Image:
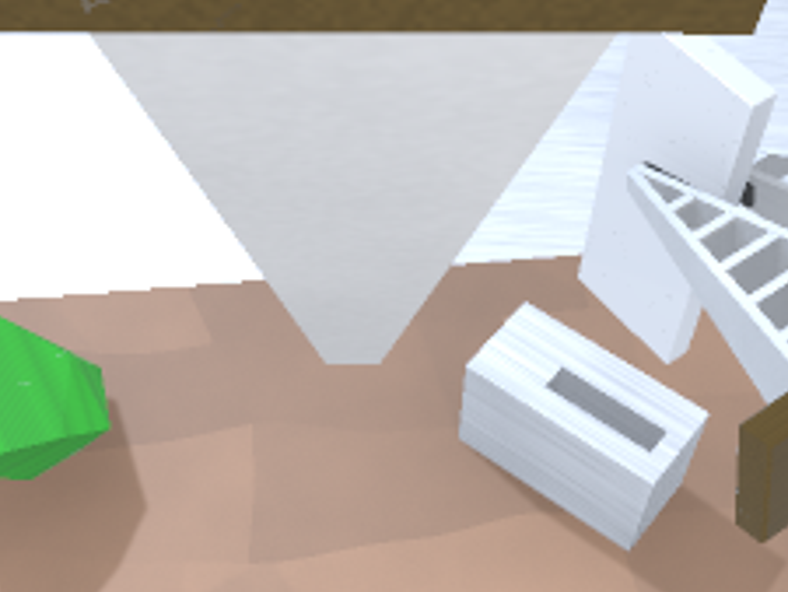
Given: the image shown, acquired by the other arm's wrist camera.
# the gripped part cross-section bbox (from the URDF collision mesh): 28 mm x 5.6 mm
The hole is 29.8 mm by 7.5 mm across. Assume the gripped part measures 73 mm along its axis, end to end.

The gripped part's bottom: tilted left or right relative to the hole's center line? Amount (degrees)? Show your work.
Bottom at (630, 314)
50 mm back along its center line: (677, 148)
If it were straight, that would be at (677, 148)
The difference has a component of 0.0 px right
At about 5.68 px/mm, that's 0.0 / 5.68 = 0.0 mm
Its tail end leans asin(0.0 / 50) = 0° that way
So: 0 degrees

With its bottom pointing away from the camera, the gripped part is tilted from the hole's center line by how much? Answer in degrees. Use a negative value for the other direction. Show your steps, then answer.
Bottom at (630, 314)
50 mm back along its center line: (677, 148)
If it were straight, that would be at (677, 148)
The difference has a component of 0.0 px away from the camera
At about 4.0 px/mm, that's 0.0 / 4.0 = 0.0 mm
Its tail end leans asin(0.0 / 50) = 0° that way
So: 0

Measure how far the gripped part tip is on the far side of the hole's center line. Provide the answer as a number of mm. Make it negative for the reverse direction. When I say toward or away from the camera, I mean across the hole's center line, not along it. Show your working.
Bottom at (630, 314), hole at (605, 408)
Gap along the axis ≈ 41.3 mm
Pushed straight in, it lands at (602, 418)
Its miss has a component of 10.3 px toward the camera
Scale that way ≈ 3.48 px/mm
Offset = 10.3 / 3.48 = 3.0 mm
So: -3.0

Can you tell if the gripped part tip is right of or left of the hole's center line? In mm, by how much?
0.2 mm left

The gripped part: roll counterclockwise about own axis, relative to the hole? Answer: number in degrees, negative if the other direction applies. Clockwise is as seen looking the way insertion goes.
-16
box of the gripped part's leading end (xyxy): [577, 266, 686, 365]
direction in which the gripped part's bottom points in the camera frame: [0.01, 0.56, 0.83]
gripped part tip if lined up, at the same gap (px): (634, 304)
